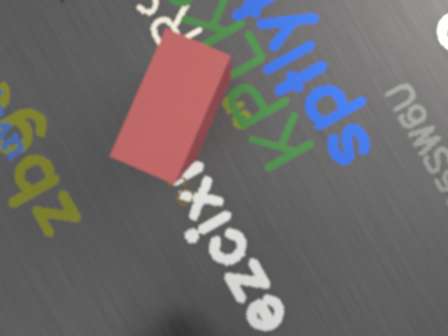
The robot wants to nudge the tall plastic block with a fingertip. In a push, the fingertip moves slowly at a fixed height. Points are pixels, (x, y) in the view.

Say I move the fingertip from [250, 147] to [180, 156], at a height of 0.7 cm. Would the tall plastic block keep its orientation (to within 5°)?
No.
